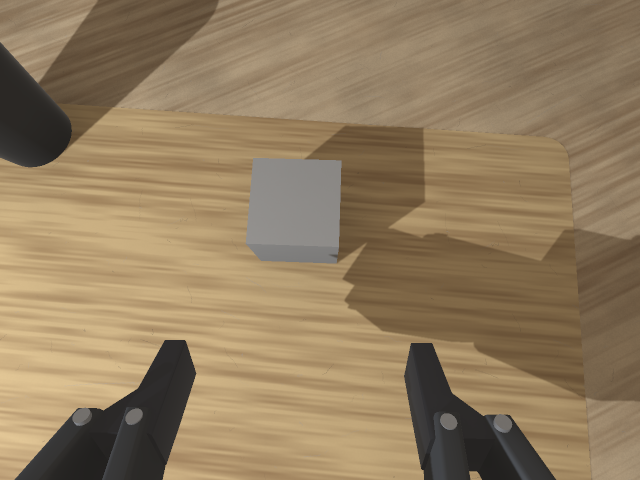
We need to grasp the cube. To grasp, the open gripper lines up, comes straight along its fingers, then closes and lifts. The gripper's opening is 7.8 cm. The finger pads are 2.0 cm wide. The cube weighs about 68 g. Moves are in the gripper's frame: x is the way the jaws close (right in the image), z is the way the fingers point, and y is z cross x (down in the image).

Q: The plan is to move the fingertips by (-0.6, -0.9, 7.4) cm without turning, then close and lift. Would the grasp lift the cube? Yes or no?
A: Yes
